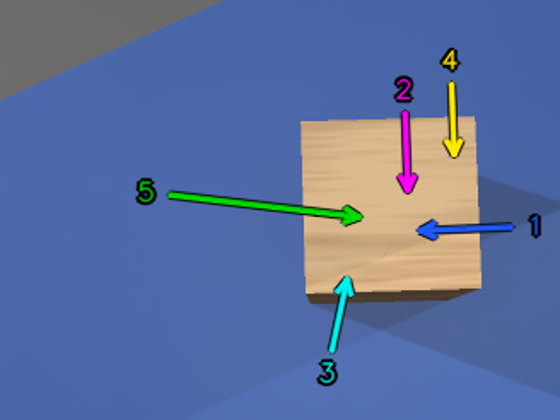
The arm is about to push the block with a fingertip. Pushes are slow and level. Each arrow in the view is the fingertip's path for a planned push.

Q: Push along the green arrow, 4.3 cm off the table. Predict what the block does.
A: It slides along with almost no turn.
